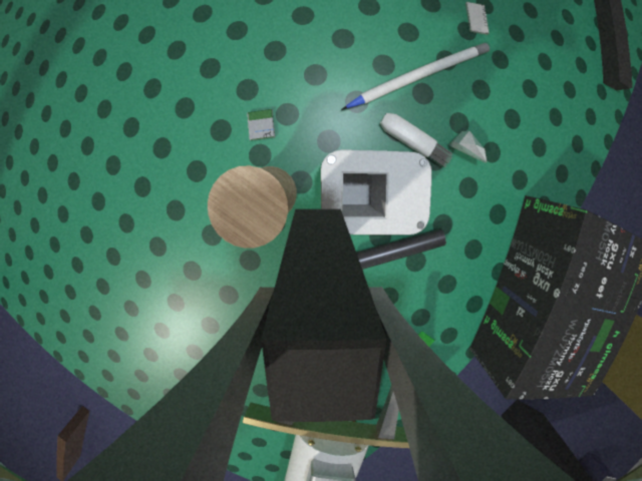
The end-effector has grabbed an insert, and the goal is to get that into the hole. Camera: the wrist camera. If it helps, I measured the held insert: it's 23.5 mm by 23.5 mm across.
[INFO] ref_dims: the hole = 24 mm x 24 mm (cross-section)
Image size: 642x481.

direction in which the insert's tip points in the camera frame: [-0.02, -0.31, 0.95]

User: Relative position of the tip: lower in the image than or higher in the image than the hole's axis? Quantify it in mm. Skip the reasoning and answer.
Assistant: 18 mm lower

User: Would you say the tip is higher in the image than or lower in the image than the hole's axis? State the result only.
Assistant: lower

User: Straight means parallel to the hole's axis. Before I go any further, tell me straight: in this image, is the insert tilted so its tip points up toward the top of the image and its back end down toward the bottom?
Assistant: Yes

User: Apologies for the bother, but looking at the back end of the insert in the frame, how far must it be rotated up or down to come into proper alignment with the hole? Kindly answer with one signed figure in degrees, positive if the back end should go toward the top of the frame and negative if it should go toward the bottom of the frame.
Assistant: +4°
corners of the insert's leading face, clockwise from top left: x=297, y=210, x=338, y=210, x=337, y=248, x=298, y=249
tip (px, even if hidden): x=318, y=230

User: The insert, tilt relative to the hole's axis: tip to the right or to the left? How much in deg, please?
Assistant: 1° left

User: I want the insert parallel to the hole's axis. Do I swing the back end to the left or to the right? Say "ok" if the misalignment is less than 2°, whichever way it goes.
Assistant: ok
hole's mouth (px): x=364, y=195
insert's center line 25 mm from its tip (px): x=318, y=245
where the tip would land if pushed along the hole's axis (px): x=318, y=227

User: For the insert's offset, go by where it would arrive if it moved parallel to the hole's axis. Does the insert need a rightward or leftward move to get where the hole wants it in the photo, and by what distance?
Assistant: Rightward, 25 mm

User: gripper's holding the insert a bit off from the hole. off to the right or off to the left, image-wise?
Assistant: to the left
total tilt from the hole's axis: 4°
